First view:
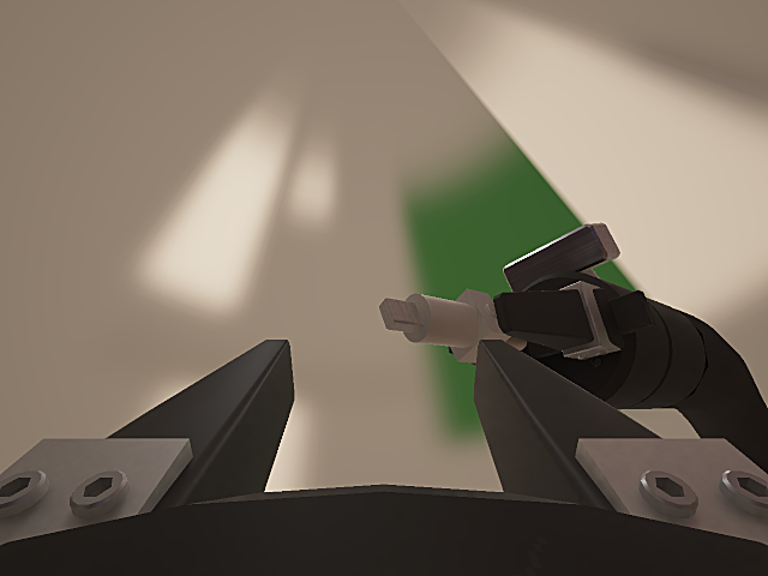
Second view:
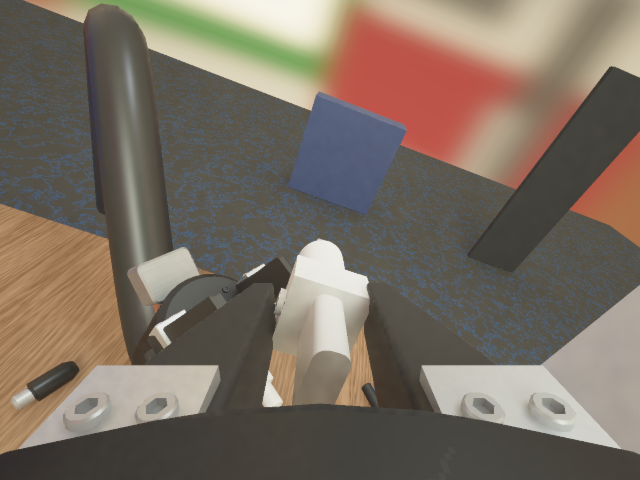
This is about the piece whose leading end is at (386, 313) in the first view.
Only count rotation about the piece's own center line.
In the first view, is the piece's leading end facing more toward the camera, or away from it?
toward

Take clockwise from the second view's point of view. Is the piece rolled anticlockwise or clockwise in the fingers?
clockwise

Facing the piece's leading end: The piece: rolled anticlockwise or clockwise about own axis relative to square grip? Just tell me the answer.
anticlockwise

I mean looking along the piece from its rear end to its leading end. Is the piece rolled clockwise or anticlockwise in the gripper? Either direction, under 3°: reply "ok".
clockwise
